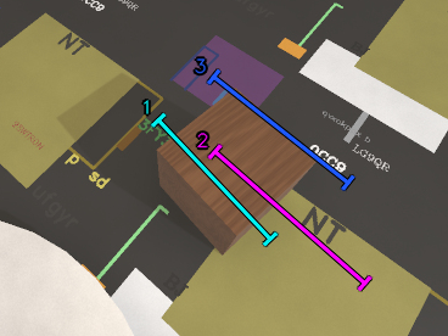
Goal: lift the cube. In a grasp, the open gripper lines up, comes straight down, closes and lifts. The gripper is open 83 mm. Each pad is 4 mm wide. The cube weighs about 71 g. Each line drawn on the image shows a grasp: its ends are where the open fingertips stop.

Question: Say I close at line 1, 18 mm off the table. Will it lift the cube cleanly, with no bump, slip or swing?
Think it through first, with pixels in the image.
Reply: Open fingertips: (158, 120) and (270, 239)
Way in: clear.
The fingers overlap it by 31 mm from their tips.
Width at the pads: 48 mm
Once gripped, the pads press on it head-on.
Weight: about 71 g
Center of mass: (228, 174), 5 mm horizontally from the middle of where it's gripped
The pads can hold that.
Answer: Yes.
